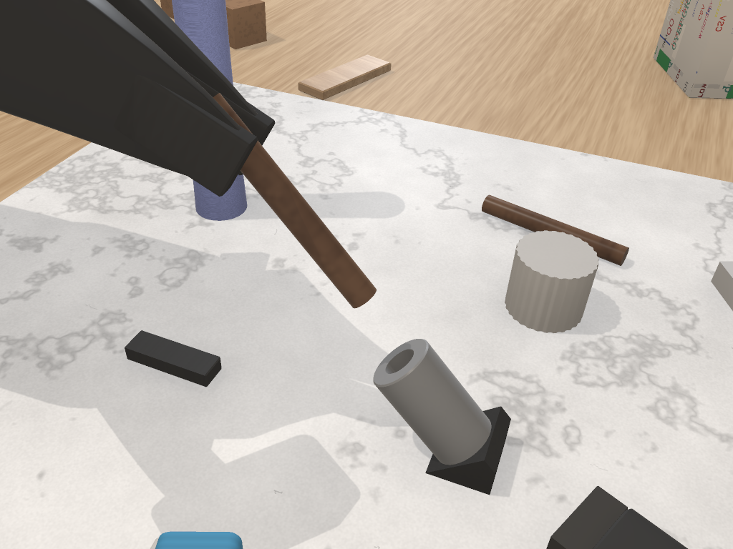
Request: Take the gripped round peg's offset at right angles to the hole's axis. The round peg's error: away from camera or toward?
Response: Toward the camera.
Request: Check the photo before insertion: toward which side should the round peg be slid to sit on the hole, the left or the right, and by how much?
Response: The left, 3.1 mm
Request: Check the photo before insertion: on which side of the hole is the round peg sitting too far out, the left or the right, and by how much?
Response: The right, 3.1 mm
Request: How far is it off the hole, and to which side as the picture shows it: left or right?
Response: 3.1 mm to the right
